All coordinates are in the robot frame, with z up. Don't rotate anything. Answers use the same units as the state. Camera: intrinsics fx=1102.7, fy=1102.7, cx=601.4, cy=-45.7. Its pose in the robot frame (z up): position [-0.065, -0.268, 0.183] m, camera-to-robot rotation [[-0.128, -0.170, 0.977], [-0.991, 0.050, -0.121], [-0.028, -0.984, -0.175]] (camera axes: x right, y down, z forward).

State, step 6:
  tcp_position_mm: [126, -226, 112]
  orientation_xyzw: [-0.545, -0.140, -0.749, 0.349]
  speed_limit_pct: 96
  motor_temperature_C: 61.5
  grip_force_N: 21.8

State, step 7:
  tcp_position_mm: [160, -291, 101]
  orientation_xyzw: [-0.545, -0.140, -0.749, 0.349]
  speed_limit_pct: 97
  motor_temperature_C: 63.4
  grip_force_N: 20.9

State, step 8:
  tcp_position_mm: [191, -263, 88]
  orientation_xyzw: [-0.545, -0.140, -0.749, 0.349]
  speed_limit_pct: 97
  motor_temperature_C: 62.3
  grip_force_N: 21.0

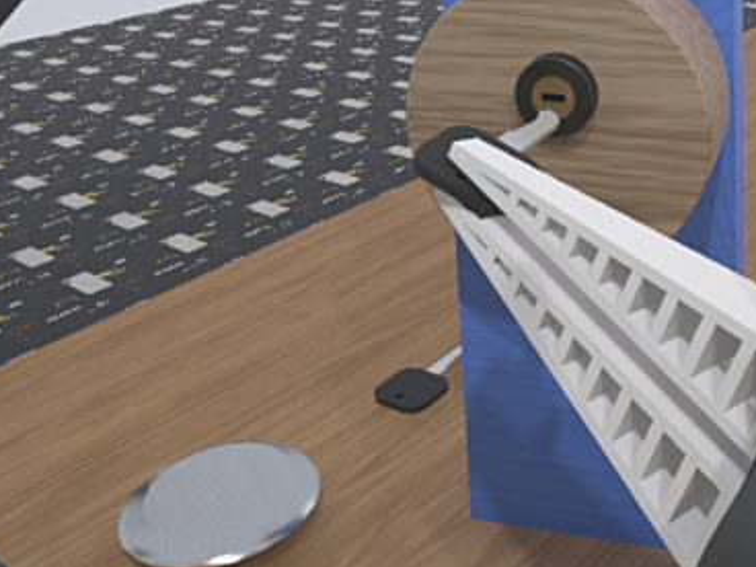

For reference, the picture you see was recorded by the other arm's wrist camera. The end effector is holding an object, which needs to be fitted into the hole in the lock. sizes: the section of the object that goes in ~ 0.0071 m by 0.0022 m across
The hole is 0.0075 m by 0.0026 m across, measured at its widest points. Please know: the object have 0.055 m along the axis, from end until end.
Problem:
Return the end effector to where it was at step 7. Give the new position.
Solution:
[160, -291, 101]
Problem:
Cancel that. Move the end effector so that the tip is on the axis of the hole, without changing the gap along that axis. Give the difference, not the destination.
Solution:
[2, 4, 0]
